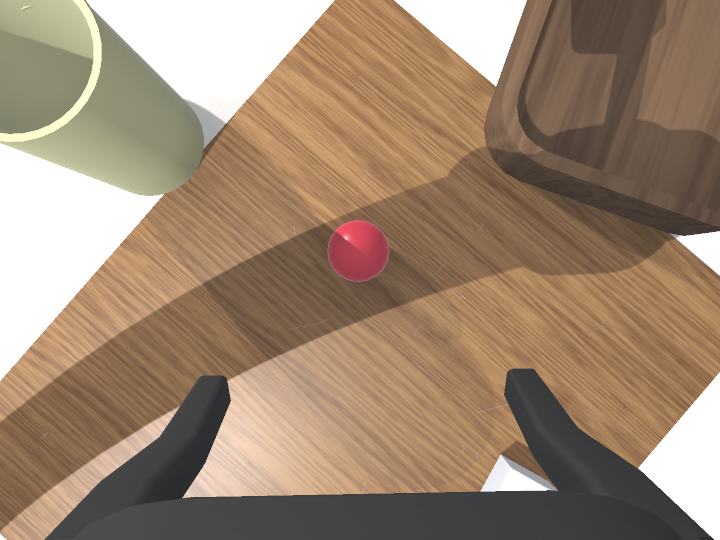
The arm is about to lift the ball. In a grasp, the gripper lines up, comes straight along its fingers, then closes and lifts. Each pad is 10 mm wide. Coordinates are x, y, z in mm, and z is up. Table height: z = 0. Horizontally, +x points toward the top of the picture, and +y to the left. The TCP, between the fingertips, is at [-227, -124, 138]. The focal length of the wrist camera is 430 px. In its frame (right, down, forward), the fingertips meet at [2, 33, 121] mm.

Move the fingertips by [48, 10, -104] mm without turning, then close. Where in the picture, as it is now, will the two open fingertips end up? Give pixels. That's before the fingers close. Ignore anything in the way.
[272, 247] and [420, 244]

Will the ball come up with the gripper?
No

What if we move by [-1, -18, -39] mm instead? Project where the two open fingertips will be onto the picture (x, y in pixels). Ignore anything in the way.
[308, 366] and [518, 361]

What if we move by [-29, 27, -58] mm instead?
[206, 424] and [394, 420]

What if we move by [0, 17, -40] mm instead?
[218, 362] and [425, 358]

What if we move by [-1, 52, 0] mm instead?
[46, 394] and [321, 388]

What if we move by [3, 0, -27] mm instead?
[253, 361] and [479, 356]

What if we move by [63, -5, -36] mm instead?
[274, 194] and [485, 188]

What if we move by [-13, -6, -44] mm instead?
[280, 394] and [483, 389]

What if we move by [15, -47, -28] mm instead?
[390, 325] and [615, 320]
